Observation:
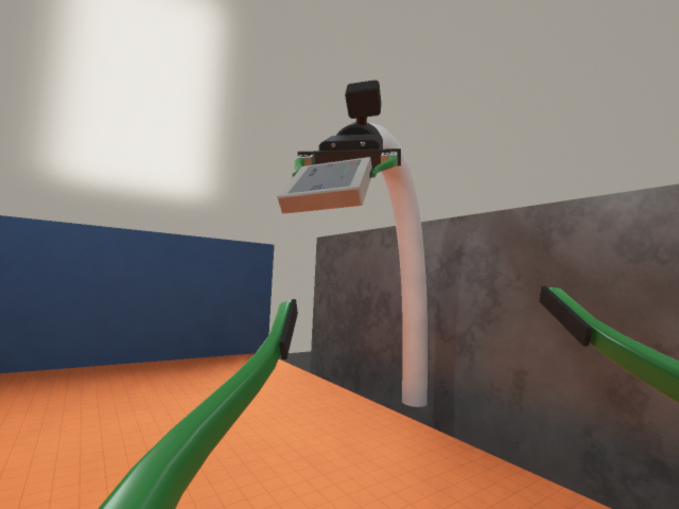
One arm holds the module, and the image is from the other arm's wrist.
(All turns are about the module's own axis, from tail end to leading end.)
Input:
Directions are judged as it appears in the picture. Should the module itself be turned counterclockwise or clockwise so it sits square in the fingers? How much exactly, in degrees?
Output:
clockwise, 7°
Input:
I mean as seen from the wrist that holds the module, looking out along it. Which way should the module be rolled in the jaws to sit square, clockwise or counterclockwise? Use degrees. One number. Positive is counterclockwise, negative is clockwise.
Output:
7
